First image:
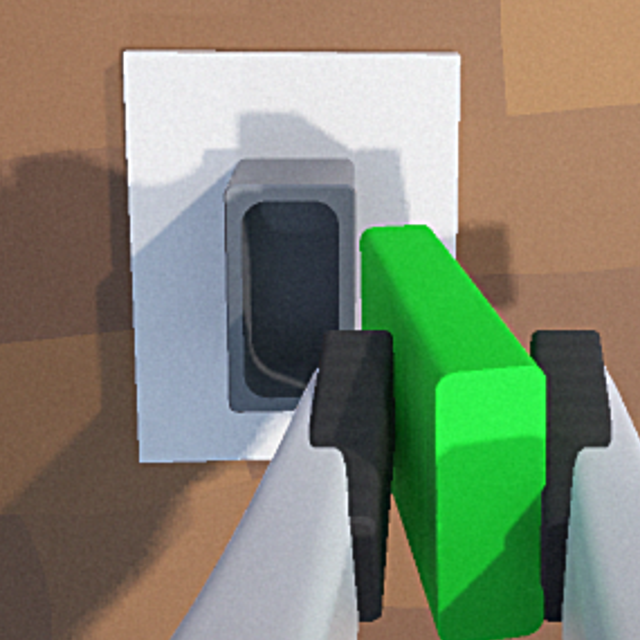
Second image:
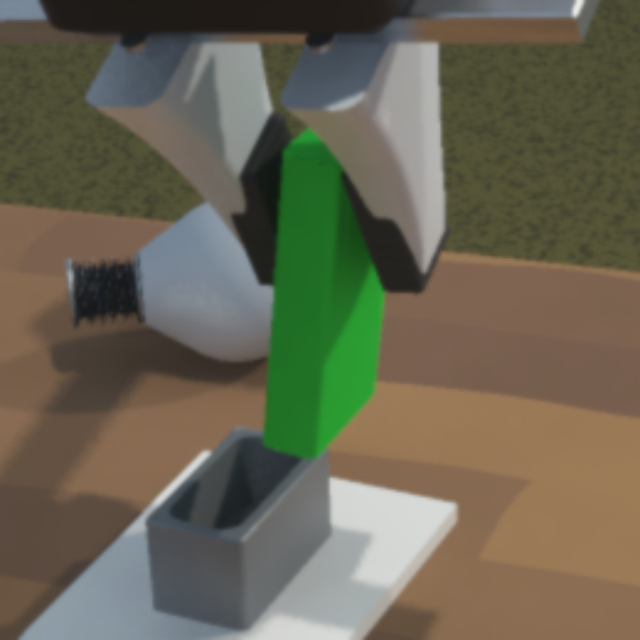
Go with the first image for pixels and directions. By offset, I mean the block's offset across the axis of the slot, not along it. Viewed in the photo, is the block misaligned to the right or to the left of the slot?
Right

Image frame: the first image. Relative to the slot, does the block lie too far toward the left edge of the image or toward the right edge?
It lies too far toward the right edge.

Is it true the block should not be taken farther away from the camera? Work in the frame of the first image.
No

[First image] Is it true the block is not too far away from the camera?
Yes

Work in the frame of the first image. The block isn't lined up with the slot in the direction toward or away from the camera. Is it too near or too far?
Too near

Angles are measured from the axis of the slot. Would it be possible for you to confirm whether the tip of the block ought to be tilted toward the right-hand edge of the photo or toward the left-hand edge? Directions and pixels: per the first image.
It ought to be tilted toward the right-hand edge.

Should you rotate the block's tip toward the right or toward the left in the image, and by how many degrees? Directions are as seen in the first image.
Toward the right, 6°

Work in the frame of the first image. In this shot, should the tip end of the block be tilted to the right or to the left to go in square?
It should be tilted to the right.
